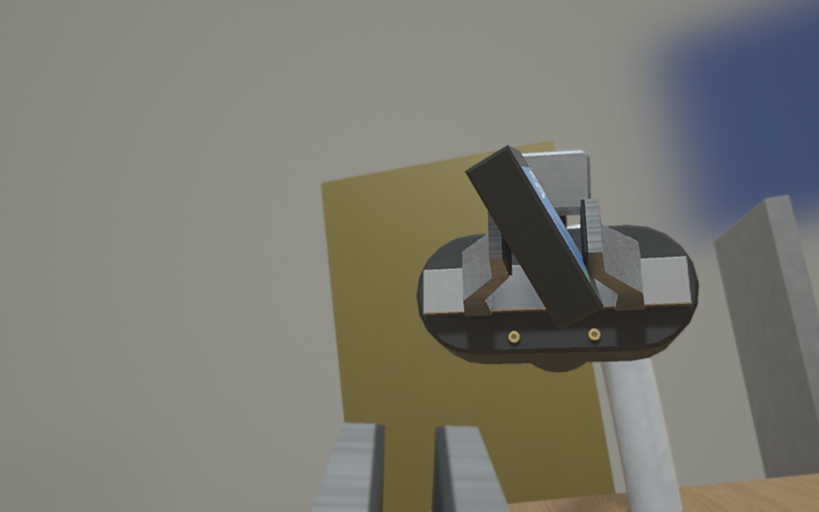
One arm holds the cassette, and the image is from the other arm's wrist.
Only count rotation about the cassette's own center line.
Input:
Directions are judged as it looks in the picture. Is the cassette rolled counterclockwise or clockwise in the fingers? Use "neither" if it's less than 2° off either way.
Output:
Counterclockwise

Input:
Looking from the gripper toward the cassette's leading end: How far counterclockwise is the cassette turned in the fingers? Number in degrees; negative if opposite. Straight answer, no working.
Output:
-27
